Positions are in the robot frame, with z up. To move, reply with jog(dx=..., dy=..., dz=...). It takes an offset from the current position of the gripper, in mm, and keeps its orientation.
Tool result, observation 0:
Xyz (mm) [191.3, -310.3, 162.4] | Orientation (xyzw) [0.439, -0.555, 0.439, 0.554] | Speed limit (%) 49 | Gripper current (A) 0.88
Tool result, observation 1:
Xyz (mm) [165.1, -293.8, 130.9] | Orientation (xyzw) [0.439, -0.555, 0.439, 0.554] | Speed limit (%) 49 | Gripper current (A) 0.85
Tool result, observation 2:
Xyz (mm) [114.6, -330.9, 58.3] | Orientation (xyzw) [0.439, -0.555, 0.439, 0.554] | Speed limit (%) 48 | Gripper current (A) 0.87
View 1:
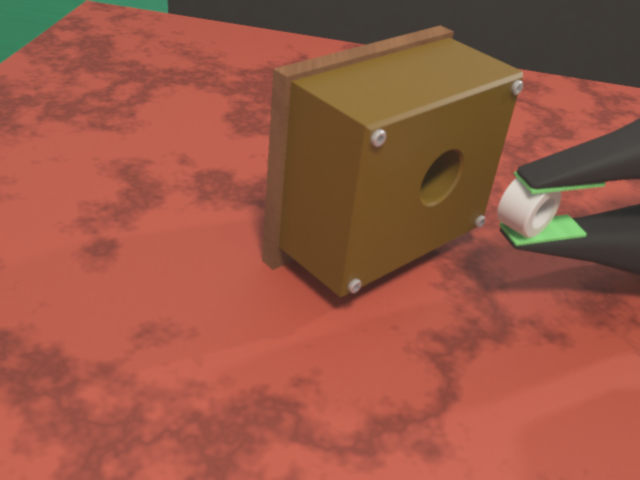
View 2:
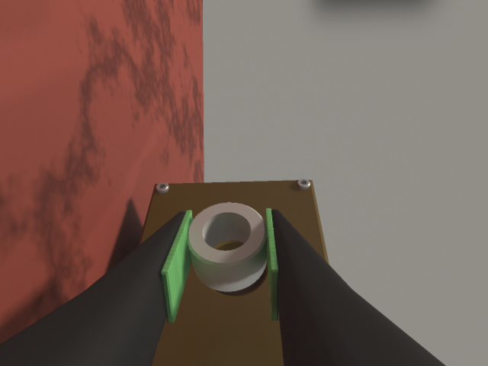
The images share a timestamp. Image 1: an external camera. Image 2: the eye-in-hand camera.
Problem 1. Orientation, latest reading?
[0.439, -0.555, 0.439, 0.554]

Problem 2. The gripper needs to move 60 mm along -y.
jog(dx=0.0, dy=-60.0, dz=0.0)

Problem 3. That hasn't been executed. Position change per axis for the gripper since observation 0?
[-76.7, -20.6, -104.1]
